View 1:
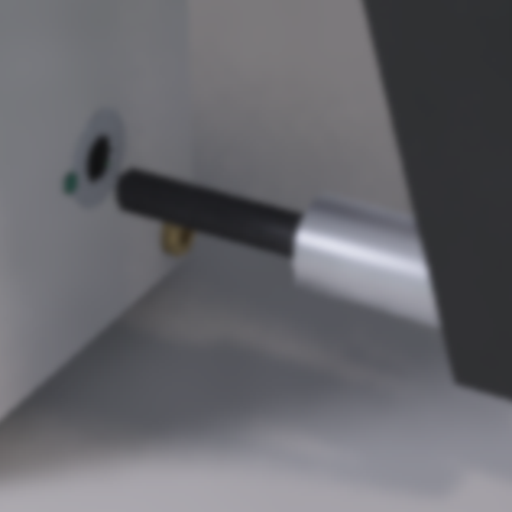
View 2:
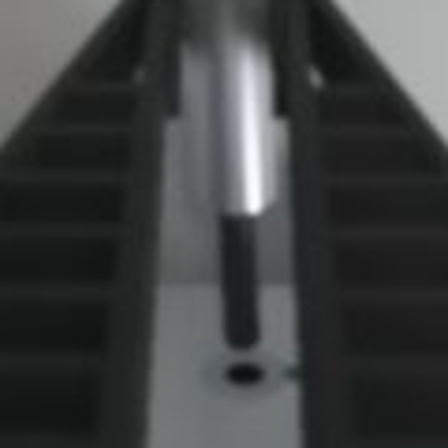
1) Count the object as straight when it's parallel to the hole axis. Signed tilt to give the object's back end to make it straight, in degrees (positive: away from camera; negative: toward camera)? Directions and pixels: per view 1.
-3°

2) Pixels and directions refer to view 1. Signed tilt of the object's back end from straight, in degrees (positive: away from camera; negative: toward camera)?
+3°

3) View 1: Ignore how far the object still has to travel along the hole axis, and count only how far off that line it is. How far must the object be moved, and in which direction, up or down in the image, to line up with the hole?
1.9 mm up

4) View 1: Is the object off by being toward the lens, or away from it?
Away from the lens, 1.5 mm.
